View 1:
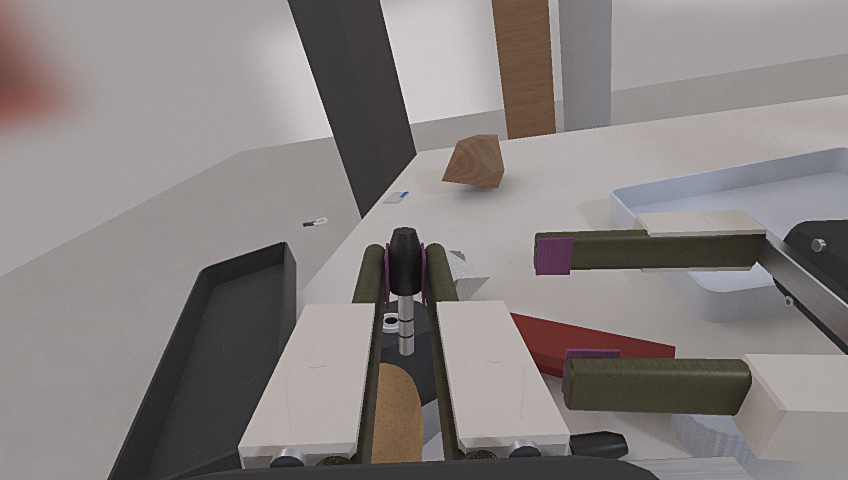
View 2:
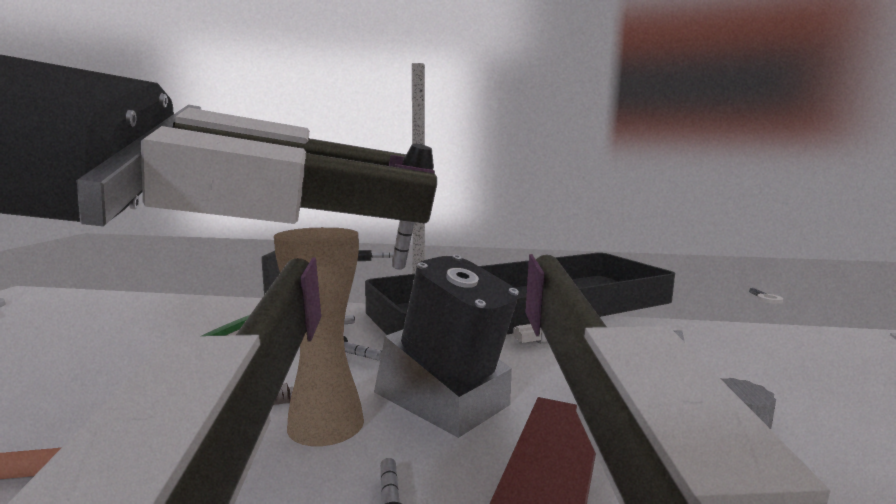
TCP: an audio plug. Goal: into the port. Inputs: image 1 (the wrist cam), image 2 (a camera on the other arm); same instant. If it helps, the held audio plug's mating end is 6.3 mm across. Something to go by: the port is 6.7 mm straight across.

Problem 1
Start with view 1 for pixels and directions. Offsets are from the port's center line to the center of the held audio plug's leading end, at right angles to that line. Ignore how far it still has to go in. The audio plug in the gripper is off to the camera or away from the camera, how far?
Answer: To the camera, 33.4 mm.

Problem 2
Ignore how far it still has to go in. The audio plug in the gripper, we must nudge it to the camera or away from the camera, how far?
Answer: Away from the camera, 33.4 mm.

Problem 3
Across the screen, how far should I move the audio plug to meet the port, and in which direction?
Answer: 6.7 mm to the left

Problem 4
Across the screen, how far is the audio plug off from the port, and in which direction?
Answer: 6.7 mm to the right

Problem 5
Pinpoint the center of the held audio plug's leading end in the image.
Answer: (406, 352)

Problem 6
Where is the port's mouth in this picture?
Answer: (391, 320)

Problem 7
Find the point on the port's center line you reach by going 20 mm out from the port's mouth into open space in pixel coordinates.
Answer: (390, 285)

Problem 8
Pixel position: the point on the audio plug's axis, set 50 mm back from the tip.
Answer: (404, 241)

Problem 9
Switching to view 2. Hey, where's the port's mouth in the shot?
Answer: (462, 275)

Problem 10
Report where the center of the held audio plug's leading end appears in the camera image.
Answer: (397, 267)

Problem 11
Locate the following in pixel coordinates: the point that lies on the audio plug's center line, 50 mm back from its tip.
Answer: (419, 157)

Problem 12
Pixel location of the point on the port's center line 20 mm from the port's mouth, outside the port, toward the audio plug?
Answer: (472, 237)

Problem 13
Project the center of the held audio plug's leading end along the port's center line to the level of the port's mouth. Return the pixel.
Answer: (396, 276)

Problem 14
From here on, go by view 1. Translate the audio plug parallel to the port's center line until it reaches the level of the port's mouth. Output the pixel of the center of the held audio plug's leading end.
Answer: (406, 361)
